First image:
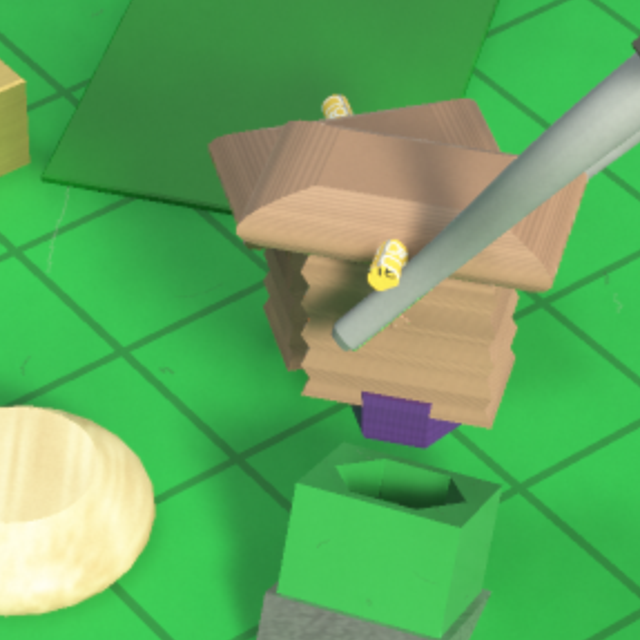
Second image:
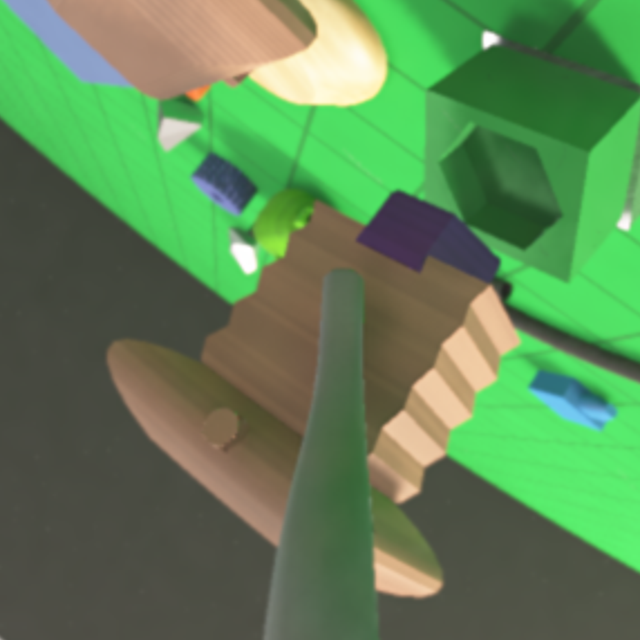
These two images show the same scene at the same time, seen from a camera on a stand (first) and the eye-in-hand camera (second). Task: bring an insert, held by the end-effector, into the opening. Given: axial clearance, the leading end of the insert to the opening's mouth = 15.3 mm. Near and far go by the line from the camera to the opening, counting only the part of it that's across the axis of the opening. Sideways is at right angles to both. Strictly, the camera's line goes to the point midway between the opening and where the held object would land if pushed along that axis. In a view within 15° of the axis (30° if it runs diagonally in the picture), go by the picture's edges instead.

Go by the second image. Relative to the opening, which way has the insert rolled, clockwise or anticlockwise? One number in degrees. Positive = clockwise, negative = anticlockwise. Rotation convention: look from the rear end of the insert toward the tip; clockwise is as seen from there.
-5.3

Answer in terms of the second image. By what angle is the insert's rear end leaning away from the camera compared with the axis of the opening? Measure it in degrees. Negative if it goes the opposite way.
21.8

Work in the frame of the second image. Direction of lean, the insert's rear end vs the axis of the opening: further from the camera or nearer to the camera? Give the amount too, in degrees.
21.8 deg further

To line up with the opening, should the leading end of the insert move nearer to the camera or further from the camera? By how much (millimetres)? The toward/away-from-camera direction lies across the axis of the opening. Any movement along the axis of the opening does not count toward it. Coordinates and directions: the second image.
1.2 mm nearer
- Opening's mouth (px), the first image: [400, 483]
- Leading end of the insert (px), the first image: [408, 408]
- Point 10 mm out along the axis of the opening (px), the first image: [409, 435]
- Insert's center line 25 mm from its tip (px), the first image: [410, 306]
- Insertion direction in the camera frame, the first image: [-0.16, 0.93, 0.34]
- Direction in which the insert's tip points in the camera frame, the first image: [0.01, 0.74, 0.68]
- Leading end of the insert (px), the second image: [444, 233]
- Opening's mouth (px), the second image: [498, 188]
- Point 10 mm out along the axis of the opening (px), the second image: [467, 216]
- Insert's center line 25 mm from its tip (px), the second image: [357, 353]
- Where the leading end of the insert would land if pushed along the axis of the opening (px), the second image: [492, 189]
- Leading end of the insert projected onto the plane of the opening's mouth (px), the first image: [394, 483]

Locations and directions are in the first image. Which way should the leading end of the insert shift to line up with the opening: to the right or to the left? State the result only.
Right
